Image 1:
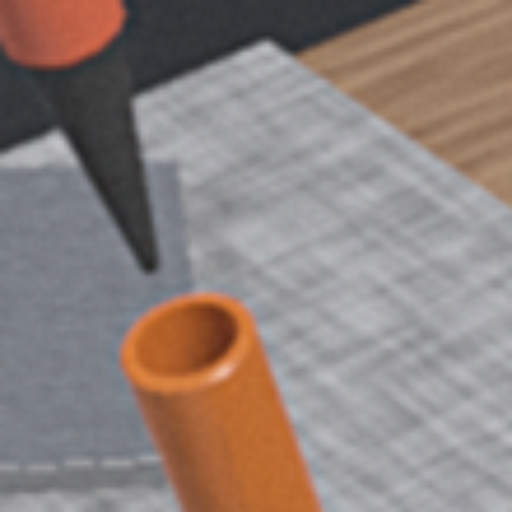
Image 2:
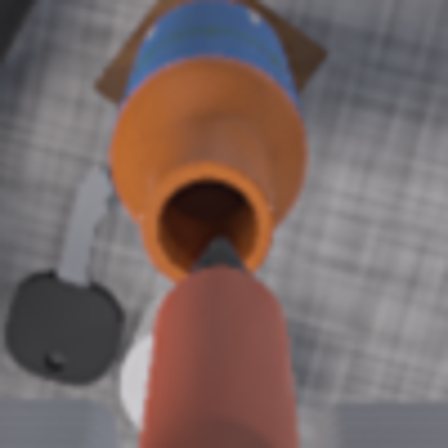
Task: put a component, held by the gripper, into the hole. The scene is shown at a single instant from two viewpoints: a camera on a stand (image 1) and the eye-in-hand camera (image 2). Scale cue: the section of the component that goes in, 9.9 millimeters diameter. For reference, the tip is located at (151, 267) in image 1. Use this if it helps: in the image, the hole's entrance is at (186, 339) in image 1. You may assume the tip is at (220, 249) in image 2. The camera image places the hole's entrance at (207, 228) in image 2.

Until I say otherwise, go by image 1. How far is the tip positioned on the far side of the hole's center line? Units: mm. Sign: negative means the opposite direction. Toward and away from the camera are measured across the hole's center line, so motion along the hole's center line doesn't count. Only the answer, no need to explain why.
1.2
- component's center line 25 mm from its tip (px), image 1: (76, 62)
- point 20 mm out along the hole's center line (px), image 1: (127, 186)
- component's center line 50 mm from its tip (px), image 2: (219, 412)
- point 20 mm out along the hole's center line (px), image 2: (206, 273)
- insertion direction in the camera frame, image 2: [0.02, -0.16, 0.99]
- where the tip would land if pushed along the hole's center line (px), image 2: (220, 229)
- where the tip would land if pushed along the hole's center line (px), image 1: (177, 334)
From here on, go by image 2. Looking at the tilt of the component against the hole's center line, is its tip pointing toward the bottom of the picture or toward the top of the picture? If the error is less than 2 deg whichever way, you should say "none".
none
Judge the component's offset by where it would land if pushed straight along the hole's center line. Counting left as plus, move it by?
1.3 mm
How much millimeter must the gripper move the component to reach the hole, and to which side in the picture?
1.3 mm to the left
